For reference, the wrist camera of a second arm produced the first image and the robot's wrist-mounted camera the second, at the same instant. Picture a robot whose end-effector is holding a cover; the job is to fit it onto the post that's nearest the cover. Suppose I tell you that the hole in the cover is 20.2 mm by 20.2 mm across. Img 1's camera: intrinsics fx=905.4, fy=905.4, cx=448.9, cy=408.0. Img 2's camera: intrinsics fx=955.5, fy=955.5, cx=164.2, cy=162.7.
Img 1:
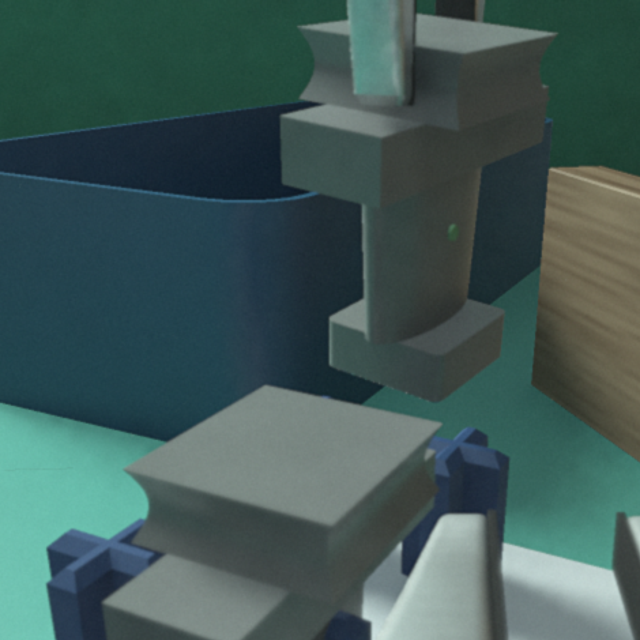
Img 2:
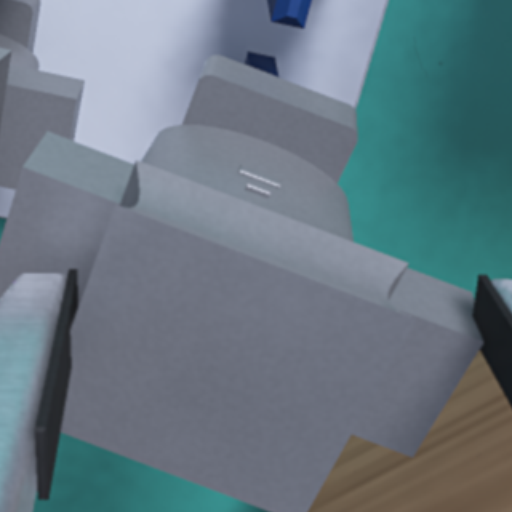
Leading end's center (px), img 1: (416, 360)
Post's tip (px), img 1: (456, 442)
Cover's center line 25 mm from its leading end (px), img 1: (423, 230)
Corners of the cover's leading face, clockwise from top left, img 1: (325, 365), (398, 322), (503, 355), (438, 405)
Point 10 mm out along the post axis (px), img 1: (459, 394)
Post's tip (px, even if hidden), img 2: (254, 157)
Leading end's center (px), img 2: (256, 147)
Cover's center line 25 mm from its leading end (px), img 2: (241, 224)
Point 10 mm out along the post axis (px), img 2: (256, 180)
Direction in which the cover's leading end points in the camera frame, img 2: [0.16, -0.41, 0.90]
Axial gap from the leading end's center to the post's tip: 0.0160 m
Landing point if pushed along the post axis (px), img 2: (252, 112)
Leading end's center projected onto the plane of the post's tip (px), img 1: (414, 438)
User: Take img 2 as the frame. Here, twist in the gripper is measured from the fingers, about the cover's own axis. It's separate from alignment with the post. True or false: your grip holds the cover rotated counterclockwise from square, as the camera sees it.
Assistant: False
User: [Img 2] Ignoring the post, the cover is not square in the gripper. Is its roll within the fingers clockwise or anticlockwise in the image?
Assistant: Clockwise
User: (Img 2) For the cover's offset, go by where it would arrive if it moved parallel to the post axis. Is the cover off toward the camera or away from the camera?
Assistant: toward the camera
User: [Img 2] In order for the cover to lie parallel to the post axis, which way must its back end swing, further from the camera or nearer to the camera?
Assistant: Nearer
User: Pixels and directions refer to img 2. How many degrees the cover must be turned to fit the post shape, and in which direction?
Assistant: 7° counterclockwise
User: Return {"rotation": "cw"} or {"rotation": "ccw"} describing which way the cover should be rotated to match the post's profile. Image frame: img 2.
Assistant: {"rotation": "ccw"}
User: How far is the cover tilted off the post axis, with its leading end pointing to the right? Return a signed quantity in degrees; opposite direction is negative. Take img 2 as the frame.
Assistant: 6
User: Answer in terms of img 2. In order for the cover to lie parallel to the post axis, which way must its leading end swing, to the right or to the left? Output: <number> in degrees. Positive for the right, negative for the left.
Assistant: -6
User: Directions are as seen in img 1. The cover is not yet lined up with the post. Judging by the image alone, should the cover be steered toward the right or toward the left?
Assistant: Toward the right
